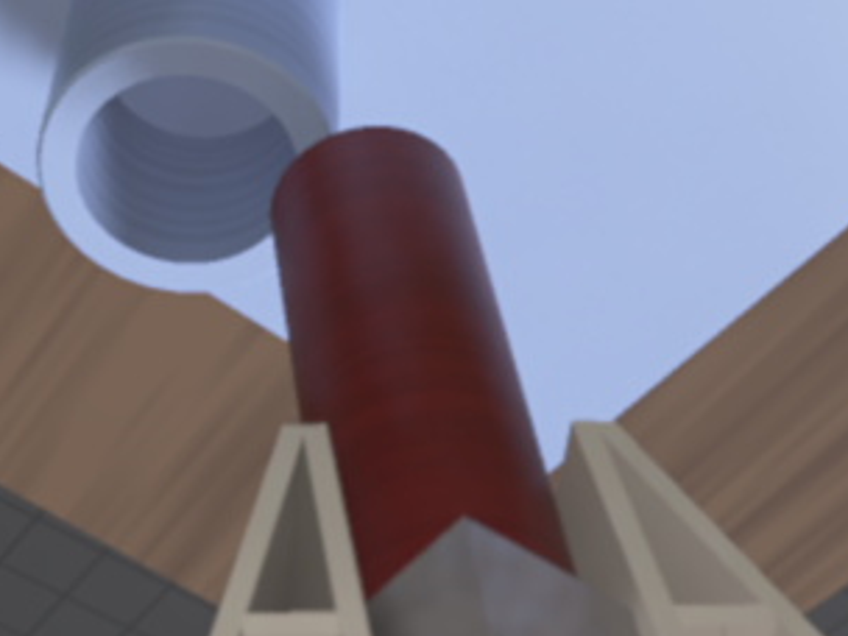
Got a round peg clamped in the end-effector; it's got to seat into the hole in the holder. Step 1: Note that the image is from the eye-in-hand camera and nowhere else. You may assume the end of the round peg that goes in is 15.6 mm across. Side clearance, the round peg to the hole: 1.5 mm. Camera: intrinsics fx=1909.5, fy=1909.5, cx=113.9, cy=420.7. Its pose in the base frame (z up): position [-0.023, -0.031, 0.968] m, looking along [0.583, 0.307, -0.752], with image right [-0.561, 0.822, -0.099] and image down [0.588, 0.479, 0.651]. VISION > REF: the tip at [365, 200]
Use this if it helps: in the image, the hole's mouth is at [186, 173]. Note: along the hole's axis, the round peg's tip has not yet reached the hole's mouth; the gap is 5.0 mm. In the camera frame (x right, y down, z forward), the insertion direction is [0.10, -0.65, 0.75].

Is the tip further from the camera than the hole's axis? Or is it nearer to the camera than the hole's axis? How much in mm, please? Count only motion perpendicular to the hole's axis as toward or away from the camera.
Nearer, 2 mm
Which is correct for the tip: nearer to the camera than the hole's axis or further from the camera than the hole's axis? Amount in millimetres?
Nearer, 2 mm
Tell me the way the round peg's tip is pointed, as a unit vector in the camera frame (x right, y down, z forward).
[-0.02, -0.65, 0.76]
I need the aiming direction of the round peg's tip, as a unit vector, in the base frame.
[0.07, -0.10, -0.99]
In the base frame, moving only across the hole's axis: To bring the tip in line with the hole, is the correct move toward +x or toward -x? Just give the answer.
+x
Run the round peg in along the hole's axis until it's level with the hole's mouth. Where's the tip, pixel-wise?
[365, 166]
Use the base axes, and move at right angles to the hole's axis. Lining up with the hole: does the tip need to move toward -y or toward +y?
-y
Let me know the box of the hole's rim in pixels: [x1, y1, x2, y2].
[74, 75, 298, 264]
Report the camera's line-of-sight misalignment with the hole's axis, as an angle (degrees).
34°
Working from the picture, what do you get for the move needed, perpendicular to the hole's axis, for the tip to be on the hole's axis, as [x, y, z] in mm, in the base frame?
[9.7, -11.2, 0.0]
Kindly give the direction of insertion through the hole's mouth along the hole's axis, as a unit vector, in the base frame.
[0.00, 0.00, -1.00]
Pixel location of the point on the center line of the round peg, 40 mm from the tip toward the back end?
[442, 553]
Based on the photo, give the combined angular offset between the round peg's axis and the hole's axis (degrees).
7°
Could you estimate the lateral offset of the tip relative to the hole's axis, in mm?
15 mm
